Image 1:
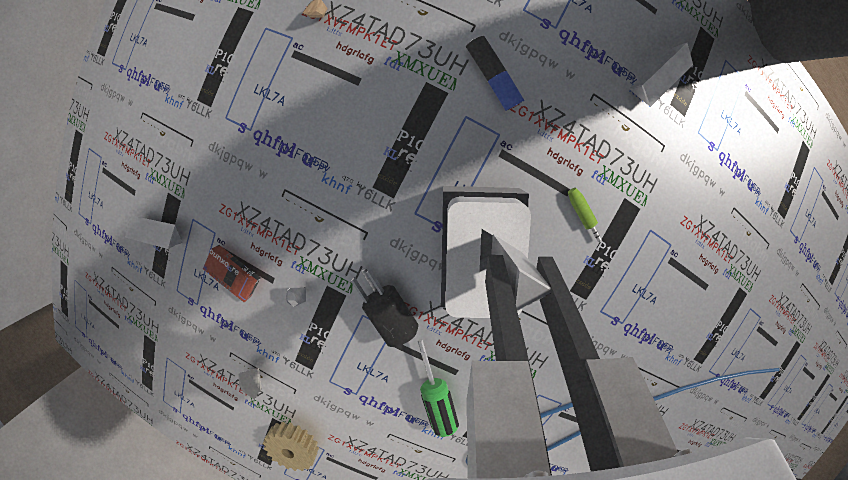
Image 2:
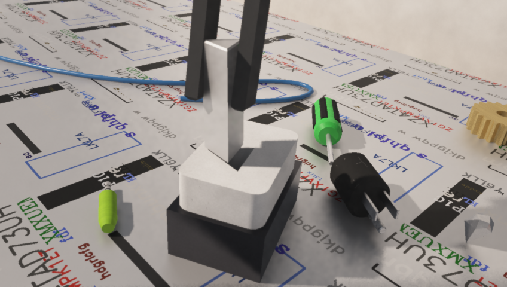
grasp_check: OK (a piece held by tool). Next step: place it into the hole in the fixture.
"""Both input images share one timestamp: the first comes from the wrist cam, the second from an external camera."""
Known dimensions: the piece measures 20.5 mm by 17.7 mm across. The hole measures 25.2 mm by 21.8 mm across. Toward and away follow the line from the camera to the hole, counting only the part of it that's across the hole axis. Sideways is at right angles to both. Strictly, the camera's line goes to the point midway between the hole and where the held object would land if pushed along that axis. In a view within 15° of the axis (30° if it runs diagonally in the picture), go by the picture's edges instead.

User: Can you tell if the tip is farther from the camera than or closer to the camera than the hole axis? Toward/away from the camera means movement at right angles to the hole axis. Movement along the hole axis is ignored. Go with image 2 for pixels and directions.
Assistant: Farther

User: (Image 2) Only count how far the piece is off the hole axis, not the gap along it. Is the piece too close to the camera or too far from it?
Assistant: Too far

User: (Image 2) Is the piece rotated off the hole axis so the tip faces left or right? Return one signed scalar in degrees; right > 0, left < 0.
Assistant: 3

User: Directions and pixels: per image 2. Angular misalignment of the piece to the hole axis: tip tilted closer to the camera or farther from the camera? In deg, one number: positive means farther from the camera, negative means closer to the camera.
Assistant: -1

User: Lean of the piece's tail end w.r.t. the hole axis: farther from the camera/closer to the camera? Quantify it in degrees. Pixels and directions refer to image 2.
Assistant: 1° farther

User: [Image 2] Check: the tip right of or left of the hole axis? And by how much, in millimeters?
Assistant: 4.2 mm left

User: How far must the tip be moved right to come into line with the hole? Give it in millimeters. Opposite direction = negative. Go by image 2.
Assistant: 4.2
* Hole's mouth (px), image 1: [493, 251]
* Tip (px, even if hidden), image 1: [501, 251]
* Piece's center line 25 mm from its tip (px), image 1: [511, 266]
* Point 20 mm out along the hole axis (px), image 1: [498, 262]
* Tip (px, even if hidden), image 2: [225, 152]
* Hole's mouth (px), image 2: [233, 155]
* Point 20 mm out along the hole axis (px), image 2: [235, 121]
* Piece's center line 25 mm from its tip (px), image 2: [225, 108]
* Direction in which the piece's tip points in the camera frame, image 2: [-0.02, 0.88, 0.48]
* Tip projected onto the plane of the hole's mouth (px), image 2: [225, 153]
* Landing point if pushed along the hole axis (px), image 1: [501, 251]
